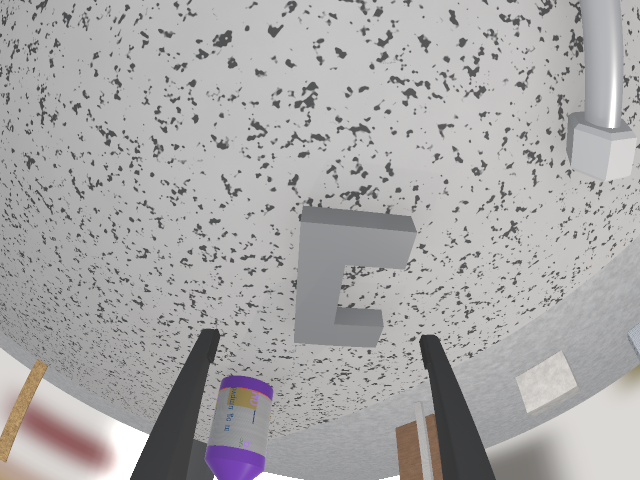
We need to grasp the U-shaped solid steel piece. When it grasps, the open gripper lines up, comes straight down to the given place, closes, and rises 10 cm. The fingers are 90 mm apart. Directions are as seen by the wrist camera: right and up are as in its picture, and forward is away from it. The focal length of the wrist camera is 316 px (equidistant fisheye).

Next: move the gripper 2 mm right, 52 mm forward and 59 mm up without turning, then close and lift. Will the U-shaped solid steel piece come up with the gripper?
No

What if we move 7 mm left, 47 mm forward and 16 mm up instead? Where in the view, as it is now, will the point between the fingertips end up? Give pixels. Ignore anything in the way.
[307, 286]

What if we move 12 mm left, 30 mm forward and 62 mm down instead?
[298, 420]

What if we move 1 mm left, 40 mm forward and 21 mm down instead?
[317, 351]

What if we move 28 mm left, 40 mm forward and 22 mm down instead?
[270, 351]

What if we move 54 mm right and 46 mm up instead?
[442, 233]

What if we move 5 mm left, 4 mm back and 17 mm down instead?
[309, 376]

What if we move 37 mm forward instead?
[319, 317]

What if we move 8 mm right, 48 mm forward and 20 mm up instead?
[334, 279]
